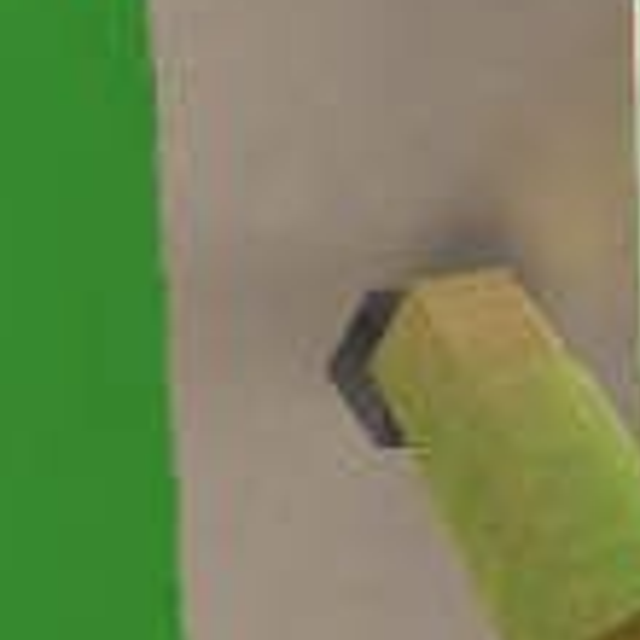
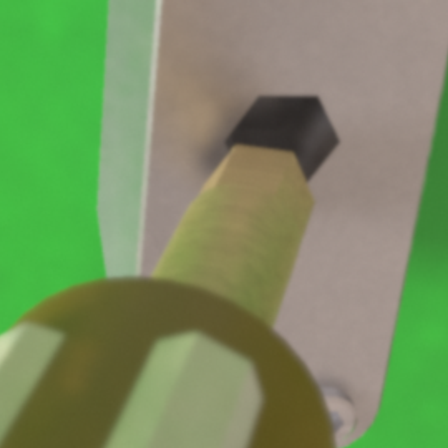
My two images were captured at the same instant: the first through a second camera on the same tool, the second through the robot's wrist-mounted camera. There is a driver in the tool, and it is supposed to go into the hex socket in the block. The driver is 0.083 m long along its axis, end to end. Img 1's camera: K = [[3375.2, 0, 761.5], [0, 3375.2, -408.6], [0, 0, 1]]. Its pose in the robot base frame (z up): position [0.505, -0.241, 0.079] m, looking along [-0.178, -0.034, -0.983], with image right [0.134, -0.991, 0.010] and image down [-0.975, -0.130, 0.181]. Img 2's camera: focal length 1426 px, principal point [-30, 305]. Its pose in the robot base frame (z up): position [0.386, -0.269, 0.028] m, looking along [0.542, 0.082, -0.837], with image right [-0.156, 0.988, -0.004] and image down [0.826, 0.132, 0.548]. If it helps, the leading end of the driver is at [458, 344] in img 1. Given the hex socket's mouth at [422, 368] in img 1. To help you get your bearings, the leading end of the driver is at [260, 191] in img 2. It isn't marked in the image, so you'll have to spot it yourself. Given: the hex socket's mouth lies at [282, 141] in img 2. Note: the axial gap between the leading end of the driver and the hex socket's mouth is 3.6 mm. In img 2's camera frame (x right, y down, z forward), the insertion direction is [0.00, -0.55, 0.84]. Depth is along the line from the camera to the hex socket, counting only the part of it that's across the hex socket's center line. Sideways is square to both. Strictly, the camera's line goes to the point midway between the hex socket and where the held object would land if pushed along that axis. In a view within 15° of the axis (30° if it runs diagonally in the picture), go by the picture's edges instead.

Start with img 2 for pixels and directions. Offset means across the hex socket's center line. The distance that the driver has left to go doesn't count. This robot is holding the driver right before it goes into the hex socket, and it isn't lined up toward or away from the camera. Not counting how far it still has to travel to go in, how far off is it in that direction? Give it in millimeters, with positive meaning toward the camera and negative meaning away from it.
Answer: -1.6 mm

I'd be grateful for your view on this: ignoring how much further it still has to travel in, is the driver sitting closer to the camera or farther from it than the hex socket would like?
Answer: farther
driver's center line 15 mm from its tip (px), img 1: [544, 498]
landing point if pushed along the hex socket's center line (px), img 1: [463, 315]

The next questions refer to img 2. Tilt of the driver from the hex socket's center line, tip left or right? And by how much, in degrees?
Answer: 15.1° right

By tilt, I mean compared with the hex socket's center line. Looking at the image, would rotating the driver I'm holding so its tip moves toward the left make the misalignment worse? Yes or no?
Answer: No
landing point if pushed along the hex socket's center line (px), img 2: [252, 170]

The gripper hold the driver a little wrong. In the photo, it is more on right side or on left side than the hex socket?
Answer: Left side

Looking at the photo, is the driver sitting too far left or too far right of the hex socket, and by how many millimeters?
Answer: Too far left, 3.1 mm
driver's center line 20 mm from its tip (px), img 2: [214, 294]
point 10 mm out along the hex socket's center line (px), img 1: [403, 454]

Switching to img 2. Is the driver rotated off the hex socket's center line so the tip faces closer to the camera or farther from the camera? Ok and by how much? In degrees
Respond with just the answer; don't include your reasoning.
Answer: 13.2° farther

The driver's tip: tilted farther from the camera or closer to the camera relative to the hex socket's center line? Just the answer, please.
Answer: farther
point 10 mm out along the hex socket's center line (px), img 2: [305, 199]
